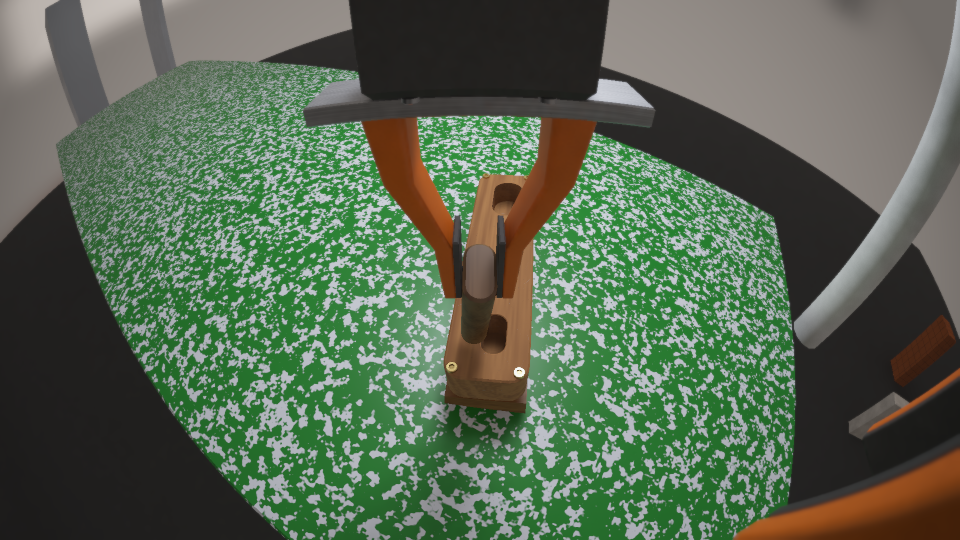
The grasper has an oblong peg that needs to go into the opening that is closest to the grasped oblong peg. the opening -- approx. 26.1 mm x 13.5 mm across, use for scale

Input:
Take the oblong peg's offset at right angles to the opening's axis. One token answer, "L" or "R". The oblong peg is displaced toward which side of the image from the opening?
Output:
L

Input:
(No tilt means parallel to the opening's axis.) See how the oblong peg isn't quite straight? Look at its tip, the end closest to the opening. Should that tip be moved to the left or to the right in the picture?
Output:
Right

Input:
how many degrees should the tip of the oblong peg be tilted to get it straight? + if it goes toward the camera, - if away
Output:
+14.5°

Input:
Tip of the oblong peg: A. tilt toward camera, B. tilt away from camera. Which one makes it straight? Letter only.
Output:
A

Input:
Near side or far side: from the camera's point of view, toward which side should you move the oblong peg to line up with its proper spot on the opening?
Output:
Far side

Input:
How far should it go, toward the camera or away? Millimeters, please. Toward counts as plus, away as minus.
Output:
-2.8 mm

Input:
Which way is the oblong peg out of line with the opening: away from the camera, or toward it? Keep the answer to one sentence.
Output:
It is out of line toward the camera.

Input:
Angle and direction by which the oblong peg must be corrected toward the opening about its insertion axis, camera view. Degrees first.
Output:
6.5° clockwise

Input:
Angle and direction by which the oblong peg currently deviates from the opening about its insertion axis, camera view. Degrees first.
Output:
6.5° counterclockwise
